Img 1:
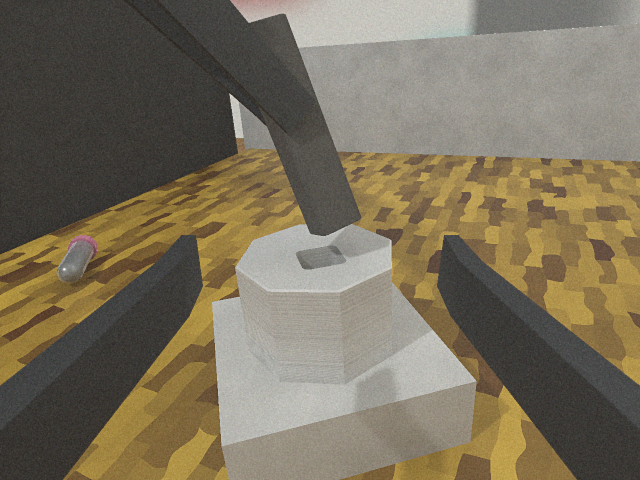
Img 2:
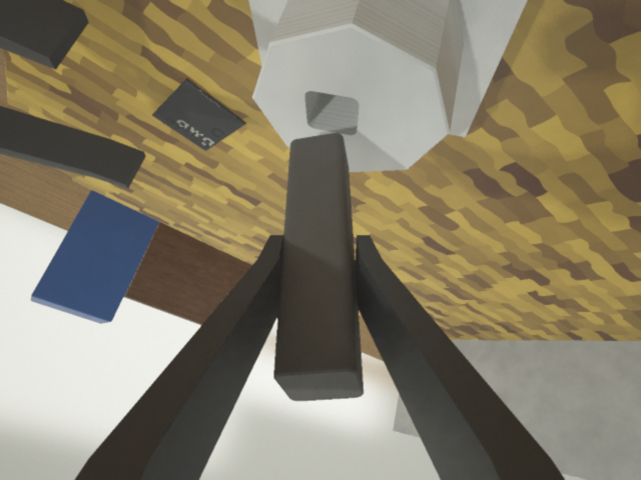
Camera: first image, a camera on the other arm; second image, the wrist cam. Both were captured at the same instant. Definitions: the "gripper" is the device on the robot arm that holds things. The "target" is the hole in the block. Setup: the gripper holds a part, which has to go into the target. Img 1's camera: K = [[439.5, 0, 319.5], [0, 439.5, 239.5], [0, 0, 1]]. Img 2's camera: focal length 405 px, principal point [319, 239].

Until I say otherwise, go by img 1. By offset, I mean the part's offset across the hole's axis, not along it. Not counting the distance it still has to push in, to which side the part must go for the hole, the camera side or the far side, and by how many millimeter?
To the camera side, 1 mm.
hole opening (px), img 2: [331, 114]
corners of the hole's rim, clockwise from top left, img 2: [304, 89], [359, 99], [356, 136], [307, 127]
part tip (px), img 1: [335, 226]

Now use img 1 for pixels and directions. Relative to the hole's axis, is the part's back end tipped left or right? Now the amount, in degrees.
17° left

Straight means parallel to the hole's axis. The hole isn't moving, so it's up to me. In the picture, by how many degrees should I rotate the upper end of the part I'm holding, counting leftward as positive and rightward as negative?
-17°
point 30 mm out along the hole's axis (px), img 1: [316, 204]
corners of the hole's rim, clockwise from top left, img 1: [294, 251], [335, 244], [348, 262], [303, 270]
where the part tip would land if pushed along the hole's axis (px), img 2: [329, 127]
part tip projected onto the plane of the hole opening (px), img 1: [337, 255]
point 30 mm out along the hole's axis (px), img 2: [314, 168]
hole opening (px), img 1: [320, 257]
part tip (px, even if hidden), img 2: [320, 156]
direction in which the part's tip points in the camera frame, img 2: [0.00, -0.78, 0.63]

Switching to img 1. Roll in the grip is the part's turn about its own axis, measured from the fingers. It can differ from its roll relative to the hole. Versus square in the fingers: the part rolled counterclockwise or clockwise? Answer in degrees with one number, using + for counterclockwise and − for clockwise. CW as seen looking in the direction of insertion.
11

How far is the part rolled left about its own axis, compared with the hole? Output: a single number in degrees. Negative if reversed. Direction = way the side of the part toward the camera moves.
-11

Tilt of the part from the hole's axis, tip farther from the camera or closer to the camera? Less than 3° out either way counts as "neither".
closer

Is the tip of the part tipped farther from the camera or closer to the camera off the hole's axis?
closer
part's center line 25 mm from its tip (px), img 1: [318, 182]

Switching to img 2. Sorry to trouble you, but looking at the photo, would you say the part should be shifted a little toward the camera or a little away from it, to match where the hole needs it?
toward
